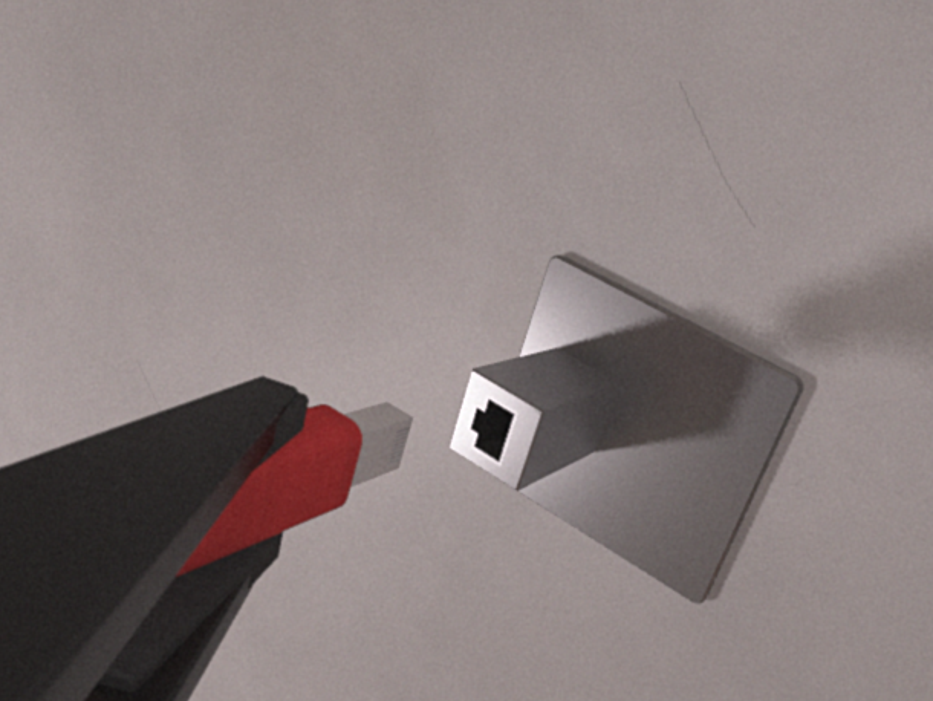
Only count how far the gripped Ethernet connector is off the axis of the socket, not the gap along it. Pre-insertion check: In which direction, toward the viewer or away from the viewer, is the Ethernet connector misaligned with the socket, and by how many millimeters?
Away from the viewer, 6 mm
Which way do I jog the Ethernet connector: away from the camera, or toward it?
toward
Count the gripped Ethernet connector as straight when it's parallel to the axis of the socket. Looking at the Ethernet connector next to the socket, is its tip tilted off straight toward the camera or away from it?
Its tip is tilted off away from the camera.
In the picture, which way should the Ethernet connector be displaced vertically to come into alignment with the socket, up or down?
Down
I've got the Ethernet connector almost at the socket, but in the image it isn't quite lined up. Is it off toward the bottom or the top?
top
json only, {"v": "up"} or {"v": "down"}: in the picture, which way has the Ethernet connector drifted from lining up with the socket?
{"v": "up"}
